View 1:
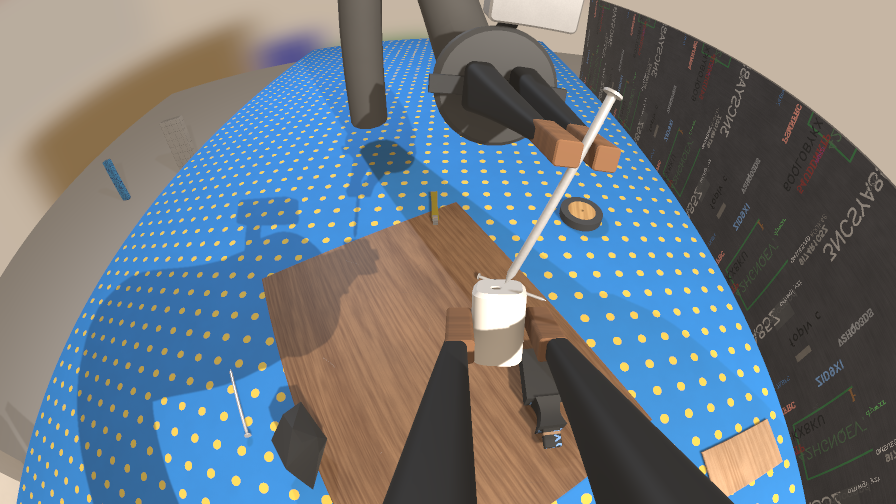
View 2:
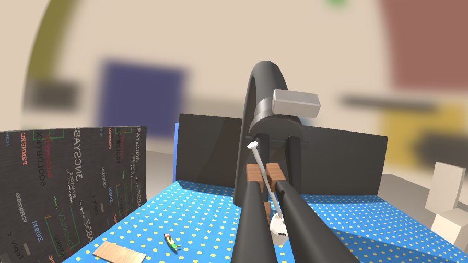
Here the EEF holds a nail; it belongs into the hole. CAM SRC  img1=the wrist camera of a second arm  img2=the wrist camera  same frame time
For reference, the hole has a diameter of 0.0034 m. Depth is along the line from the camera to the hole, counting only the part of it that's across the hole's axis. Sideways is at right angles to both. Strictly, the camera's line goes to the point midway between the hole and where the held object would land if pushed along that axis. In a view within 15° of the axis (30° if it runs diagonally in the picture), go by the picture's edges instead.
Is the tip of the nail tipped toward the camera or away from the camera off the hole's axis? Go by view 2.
Toward
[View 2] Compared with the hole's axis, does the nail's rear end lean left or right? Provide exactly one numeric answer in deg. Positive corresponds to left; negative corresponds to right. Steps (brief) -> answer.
Tip at [281, 218]
50 mm back along its center line: [264, 173]
If it were straight, that would be at [297, 182]
The difference has a component of 35.1 px left
At about 1.5 px/mm, that's 35.1 / 1.5 = 23.4 mm
Its rear end leans asin(23.4 / 50) = 28° that way, so its tip points right
Answer: 28
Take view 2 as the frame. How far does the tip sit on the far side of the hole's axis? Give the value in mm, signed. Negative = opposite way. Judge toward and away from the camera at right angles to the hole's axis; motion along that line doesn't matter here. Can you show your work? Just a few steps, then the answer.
View 2: tip at [281, 218], hole at [284, 221]
View 1: tip at [505, 283], hole at [496, 287]
Let g be the gap along the axis, d the offset away from view 2's camera, and s the offset to the right in view 2
s ≈ -3.3 mm
In view 2 it looks 1.3 mm out along the axis: 0.48 g + 0.88 d + 0.02 s = 1.3
In view 1 it looks 1.5 mm out along the axis: 0.95 g - 0.29 d + 0.09 s = 1.5
Solving: g = 2.0 mm, d = 0.4 mm
Answer: 0.4
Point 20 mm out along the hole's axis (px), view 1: [498, 231]
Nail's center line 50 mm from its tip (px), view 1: [579, 156]
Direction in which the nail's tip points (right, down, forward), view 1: [-0.42, 0.81, 0.40]
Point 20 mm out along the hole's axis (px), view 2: [290, 210]
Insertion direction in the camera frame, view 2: [-0.02, 0.79, 0.61]
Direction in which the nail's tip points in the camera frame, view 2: [0.37, 0.87, 0.33]
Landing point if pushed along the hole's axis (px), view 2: [281, 219]
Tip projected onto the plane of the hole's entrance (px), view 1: [504, 289]
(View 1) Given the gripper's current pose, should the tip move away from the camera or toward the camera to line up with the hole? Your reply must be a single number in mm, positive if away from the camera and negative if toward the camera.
1.4
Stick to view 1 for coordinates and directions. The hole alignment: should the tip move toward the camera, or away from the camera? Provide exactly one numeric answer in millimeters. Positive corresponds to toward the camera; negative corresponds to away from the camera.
-1.4
